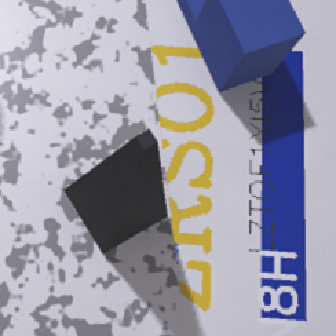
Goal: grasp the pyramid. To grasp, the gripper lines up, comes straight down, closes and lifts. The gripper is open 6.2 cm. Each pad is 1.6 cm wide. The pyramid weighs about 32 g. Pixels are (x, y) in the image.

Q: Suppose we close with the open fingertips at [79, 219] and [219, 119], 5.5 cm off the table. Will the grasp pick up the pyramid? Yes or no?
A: Yes
